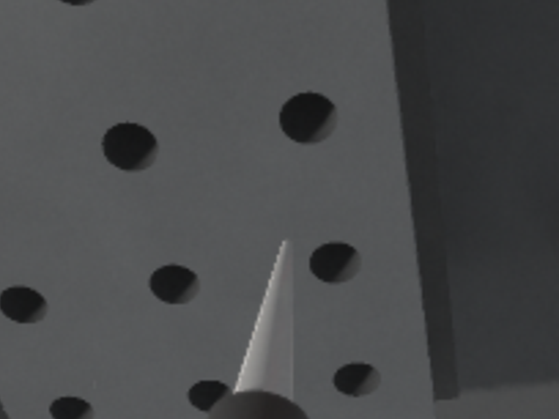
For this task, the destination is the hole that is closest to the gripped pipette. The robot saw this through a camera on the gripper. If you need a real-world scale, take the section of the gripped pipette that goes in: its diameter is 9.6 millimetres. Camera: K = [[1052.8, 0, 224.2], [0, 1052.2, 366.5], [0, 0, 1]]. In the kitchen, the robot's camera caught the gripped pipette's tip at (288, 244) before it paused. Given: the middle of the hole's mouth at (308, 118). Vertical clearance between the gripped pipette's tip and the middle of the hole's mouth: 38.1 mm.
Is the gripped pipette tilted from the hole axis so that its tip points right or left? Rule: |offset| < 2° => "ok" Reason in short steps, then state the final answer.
Tip at (288, 244)
30 mm back along its center line: (268, 365)
If it were straight, that would be at (285, 367)
The difference has a component of 16.3 px left
At about 6.72 px/mm, that's 16.3 / 6.72 = 2.4 mm
Its tail end leans asin(2.4 / 30) = 5° that way, so its tip points right
Final answer: Right
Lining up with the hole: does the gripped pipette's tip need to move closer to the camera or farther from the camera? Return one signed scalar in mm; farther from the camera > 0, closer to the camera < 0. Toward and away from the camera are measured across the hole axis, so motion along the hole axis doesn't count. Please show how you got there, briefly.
Tip at (288, 244), hole at (308, 118)
Gap along the axis ≈ 38.1 mm
Pushed straight in, it lands at (290, 125)
Its miss has a component of 6.5 px farther from the camera
Scale that way ≈ 4.52 px/mm
Offset = 6.5 / 4.52 = 1.4 mm
Final answer: -1.4
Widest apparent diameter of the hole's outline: 59 px
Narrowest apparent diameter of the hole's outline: 51 px
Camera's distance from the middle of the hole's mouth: 21.1 cm
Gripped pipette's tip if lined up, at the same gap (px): (308, 237)
